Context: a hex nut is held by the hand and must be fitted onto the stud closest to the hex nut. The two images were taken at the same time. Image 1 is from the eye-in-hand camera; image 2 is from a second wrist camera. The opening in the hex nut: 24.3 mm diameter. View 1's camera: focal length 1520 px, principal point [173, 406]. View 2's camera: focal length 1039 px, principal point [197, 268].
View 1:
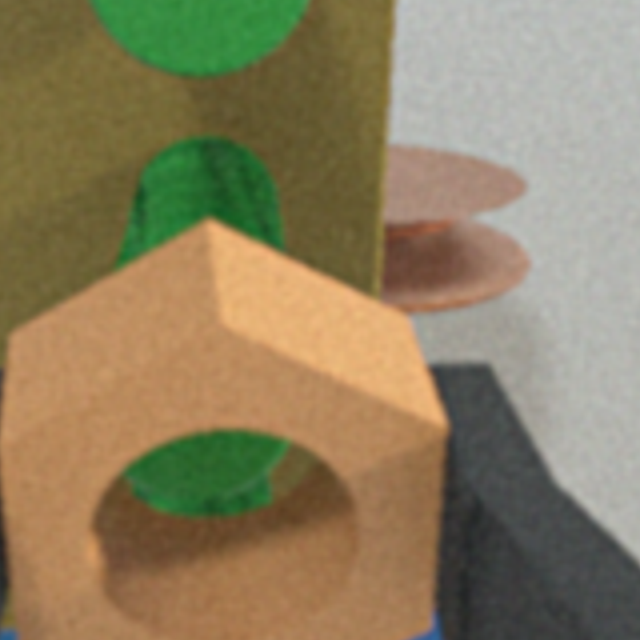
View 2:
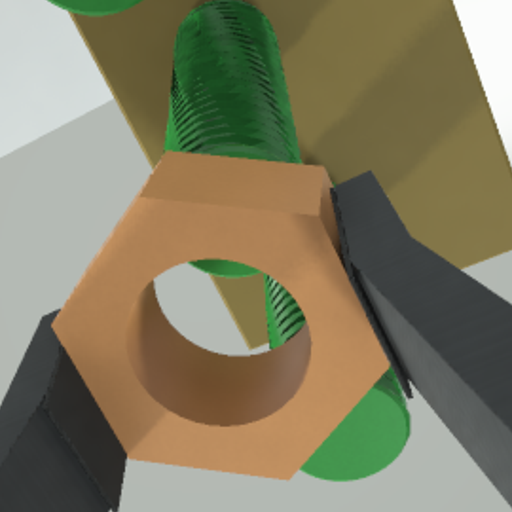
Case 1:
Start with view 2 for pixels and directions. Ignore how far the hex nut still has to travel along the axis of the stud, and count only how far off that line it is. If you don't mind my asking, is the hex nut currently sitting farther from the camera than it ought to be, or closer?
farther
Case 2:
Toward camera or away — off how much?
4.6 mm away from the camera.
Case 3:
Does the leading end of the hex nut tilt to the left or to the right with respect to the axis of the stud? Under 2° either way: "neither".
right
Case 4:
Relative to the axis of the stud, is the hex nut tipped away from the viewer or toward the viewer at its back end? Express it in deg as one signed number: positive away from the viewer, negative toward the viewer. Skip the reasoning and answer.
-7
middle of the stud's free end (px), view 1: [193, 408]
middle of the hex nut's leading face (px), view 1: [211, 420]
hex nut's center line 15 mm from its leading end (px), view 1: [220, 507]
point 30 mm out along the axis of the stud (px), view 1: [186, 535]
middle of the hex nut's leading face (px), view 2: [234, 282]
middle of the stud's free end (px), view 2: [233, 215]
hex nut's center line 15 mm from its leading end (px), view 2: [222, 327]
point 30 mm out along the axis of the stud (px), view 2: [238, 318]
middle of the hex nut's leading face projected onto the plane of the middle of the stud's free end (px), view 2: [233, 241]
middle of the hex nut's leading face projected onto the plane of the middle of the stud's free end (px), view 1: [212, 374]
